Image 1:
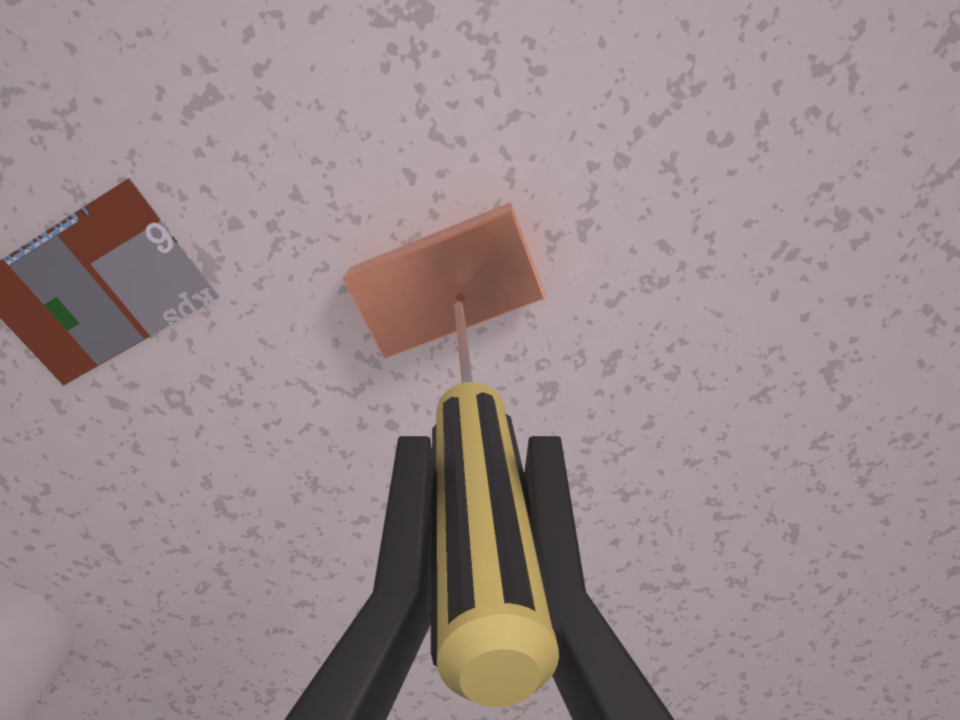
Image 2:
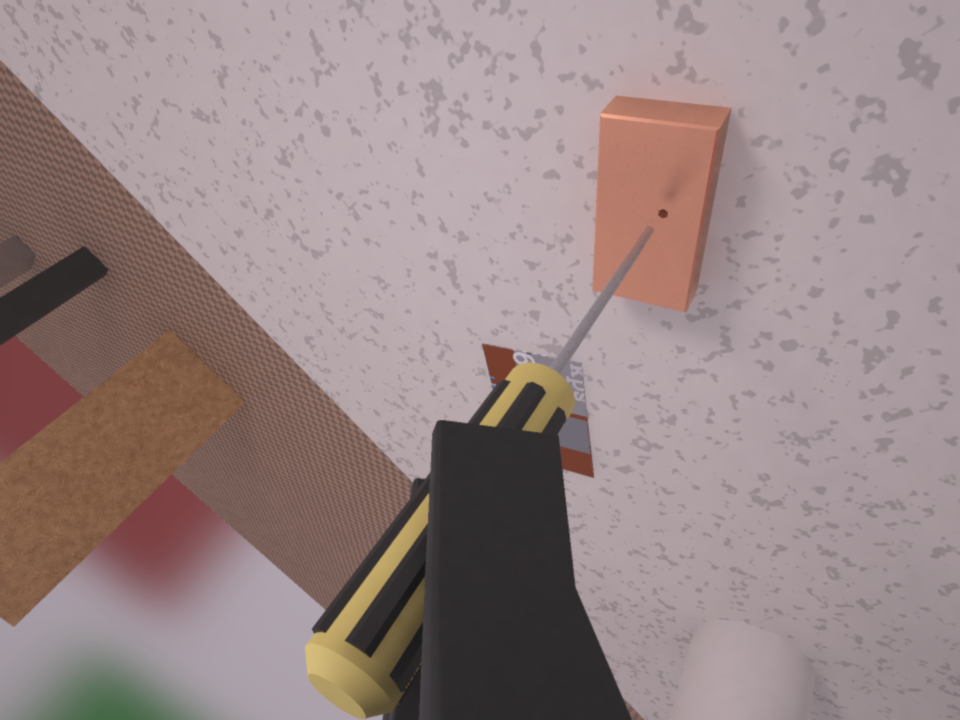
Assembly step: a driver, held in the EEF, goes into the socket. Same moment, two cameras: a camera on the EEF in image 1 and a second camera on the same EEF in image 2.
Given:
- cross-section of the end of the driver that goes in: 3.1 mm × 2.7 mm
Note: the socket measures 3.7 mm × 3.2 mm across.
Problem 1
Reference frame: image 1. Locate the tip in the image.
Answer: (458, 304)
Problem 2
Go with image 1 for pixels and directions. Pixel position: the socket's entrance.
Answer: (460, 297)
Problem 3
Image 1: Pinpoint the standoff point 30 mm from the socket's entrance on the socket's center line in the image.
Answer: (457, 326)
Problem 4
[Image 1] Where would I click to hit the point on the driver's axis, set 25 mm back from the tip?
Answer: (461, 328)
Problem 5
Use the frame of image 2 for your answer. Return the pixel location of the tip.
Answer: (649, 229)
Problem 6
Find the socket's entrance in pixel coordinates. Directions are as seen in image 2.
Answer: (663, 213)
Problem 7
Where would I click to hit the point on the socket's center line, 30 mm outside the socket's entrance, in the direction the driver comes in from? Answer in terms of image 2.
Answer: (634, 262)
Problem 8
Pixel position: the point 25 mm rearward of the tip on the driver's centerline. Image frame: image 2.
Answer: (624, 267)
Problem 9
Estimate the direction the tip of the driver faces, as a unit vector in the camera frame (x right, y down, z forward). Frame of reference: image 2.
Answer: [0.47, -0.59, 0.66]
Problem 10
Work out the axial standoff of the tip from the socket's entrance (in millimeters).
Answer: 11.2
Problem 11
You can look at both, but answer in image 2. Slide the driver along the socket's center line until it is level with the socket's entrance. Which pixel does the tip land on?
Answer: (659, 212)
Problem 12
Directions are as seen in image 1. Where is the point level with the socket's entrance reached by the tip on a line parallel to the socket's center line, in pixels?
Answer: (459, 295)
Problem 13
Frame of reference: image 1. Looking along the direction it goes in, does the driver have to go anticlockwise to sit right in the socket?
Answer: Yes
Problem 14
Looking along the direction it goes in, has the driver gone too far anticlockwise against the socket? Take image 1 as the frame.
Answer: No
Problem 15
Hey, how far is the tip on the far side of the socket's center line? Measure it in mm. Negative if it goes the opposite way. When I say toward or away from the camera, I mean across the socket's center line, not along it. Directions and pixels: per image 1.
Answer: -1.0
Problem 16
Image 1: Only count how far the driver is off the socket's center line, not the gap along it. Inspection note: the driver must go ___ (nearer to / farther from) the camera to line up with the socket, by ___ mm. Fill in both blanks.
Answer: Farther from, 1.0 mm
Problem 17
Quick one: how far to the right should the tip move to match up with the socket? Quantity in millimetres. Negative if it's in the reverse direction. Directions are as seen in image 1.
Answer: 0.4
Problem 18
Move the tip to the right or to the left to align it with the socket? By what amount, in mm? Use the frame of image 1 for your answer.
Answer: 0.4 mm right
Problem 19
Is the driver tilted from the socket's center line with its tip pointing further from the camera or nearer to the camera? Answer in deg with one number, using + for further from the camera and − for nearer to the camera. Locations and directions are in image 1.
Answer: 2.0
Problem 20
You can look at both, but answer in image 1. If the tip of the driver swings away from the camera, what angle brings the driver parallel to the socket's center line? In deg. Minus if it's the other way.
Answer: -2.0
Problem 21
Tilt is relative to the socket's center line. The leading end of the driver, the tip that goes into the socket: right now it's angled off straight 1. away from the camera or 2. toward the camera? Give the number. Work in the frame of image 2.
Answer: 1
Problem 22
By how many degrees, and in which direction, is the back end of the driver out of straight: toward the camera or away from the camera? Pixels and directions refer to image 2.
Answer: 3.8°, toward the camera
